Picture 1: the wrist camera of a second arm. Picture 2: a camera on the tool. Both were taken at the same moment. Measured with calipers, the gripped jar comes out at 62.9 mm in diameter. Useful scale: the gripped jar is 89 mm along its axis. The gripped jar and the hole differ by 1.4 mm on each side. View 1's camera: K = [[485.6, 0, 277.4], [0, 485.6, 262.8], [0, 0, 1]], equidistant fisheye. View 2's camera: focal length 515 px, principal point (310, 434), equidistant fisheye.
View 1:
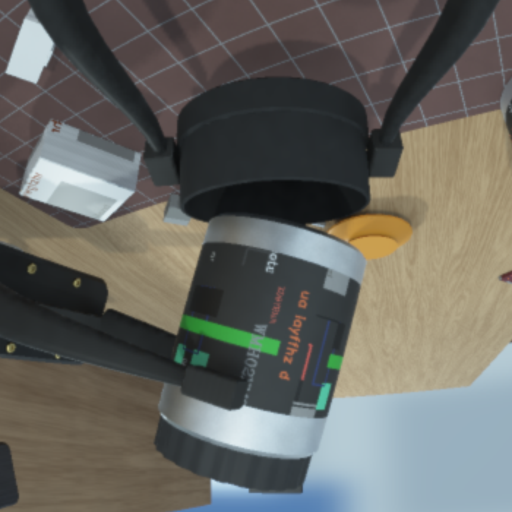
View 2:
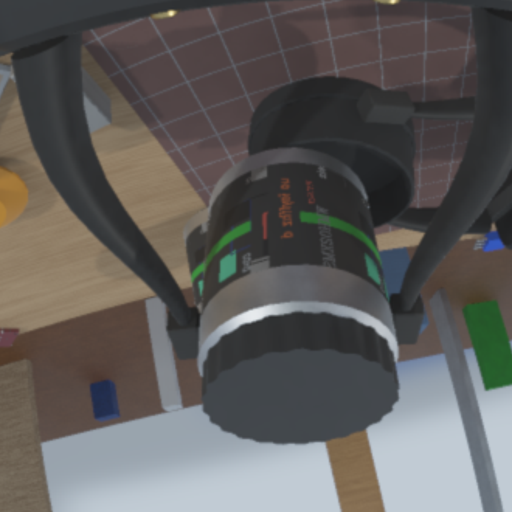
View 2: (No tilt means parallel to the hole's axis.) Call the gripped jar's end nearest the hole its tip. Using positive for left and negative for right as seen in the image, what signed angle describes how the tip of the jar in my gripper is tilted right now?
5°
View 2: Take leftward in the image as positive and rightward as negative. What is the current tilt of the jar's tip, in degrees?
5°
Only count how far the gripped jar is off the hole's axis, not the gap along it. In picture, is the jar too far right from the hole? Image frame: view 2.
No
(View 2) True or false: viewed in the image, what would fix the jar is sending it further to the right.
True
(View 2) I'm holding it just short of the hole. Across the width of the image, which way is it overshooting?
To the left.
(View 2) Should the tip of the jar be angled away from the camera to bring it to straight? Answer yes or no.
no
